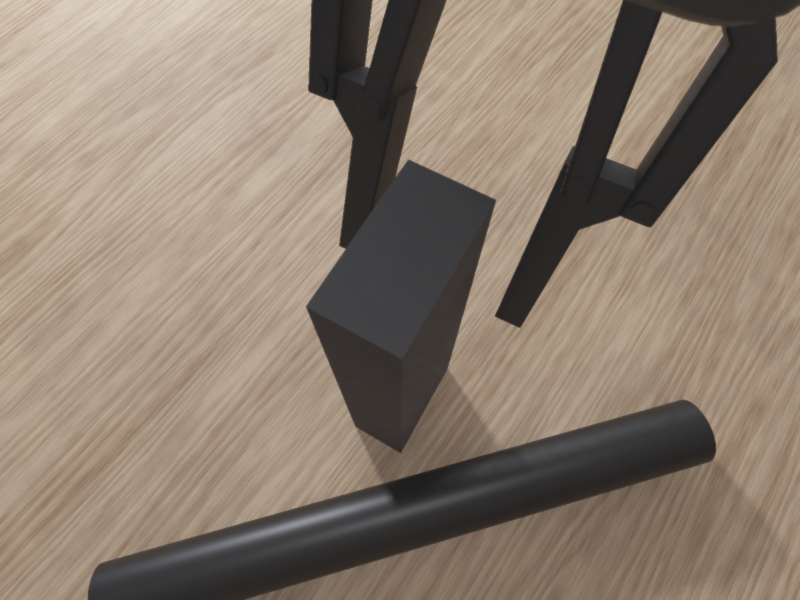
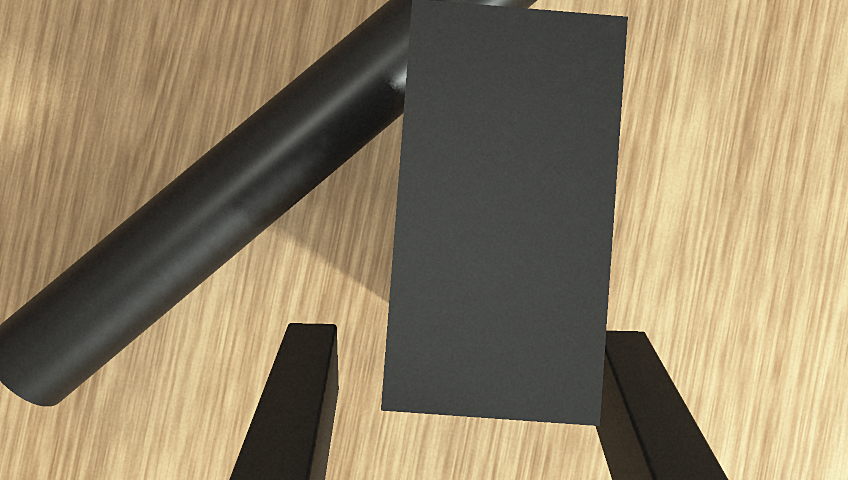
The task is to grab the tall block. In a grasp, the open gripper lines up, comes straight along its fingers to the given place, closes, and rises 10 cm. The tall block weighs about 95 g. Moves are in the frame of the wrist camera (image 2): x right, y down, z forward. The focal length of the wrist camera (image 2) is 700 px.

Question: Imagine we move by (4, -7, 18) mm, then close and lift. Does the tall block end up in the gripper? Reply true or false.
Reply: true

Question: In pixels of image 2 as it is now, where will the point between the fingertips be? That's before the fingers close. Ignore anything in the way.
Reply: (478, 307)

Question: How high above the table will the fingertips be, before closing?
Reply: 55 mm
